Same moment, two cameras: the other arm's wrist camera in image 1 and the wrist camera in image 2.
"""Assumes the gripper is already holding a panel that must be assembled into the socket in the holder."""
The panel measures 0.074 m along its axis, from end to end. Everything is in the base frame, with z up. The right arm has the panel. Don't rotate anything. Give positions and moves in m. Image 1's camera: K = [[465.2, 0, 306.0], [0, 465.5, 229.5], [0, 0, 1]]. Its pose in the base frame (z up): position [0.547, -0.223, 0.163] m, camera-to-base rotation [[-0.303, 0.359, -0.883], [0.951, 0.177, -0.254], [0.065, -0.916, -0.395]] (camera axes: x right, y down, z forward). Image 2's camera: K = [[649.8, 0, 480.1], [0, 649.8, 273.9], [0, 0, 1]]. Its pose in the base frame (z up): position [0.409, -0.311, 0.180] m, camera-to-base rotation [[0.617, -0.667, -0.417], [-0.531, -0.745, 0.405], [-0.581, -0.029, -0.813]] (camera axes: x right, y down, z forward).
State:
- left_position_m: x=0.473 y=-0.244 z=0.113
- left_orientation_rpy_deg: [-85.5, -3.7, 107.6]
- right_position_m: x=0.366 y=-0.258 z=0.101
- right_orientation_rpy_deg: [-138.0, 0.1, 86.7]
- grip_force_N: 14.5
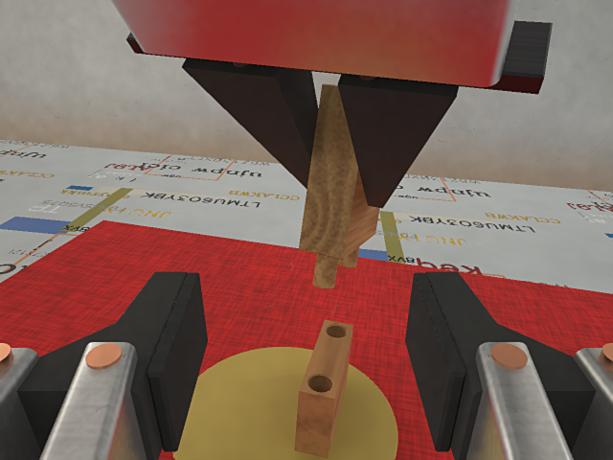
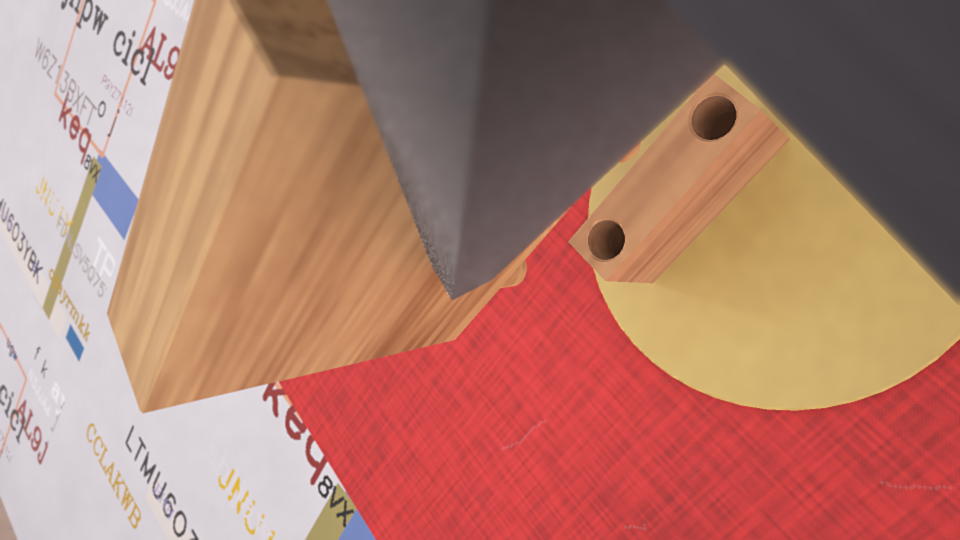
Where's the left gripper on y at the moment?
-0.244 m
